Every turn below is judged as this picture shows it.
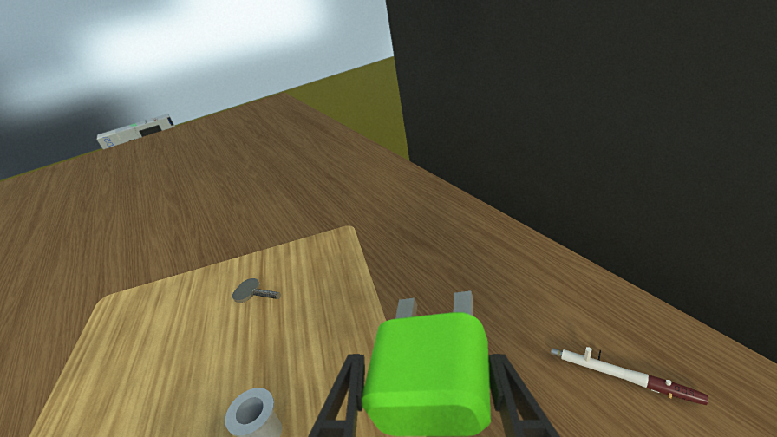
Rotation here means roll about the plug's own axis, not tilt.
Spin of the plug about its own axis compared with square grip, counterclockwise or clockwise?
counterclockwise
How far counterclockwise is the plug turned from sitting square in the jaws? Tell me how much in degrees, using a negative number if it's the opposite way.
20
